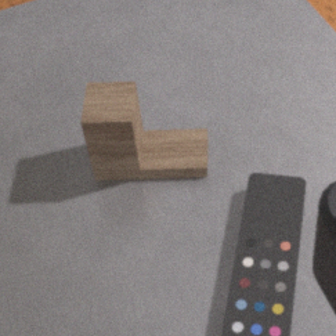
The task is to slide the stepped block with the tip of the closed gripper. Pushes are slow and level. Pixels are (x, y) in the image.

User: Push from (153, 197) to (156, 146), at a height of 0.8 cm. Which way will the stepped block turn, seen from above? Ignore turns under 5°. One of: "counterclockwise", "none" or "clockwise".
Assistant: counterclockwise
